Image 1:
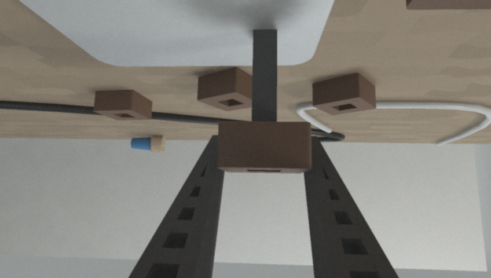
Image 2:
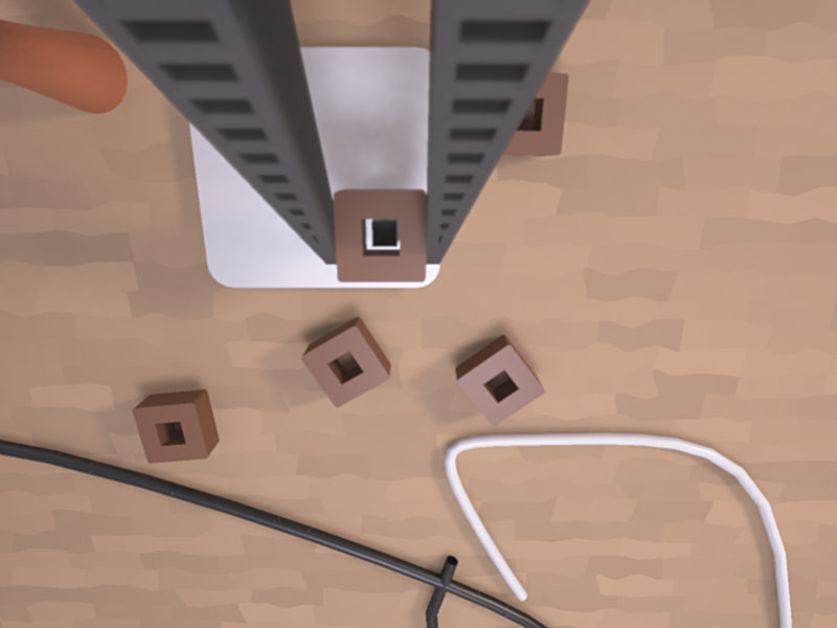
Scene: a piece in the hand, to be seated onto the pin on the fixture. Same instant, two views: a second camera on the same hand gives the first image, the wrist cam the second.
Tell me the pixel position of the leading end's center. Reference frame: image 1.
(264, 130)
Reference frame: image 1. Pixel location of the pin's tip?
(264, 122)
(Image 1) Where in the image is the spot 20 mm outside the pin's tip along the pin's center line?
(263, 186)
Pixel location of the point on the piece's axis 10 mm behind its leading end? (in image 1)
(263, 162)
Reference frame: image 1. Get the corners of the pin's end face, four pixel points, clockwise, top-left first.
(251, 119), (277, 119), (276, 125), (252, 124)
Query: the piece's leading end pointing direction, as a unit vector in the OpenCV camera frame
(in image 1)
[0.02, -0.99, 0.17]
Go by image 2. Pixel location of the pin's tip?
(384, 234)
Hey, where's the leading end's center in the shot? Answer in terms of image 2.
(383, 232)
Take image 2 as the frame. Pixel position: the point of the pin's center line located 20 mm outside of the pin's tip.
(379, 244)
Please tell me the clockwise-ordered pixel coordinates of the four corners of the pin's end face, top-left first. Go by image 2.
(371, 221), (396, 221), (397, 246), (372, 246)
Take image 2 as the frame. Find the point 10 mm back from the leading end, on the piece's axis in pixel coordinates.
(381, 236)
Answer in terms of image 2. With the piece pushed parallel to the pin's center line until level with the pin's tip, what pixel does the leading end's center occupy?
(384, 231)
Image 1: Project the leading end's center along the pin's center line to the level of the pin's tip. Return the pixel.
(264, 121)
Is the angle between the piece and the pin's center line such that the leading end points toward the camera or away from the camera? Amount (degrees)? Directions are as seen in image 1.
0°
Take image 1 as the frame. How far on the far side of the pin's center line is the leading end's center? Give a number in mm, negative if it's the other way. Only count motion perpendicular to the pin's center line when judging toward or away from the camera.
-1
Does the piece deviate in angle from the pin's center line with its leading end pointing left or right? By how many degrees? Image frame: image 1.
0°
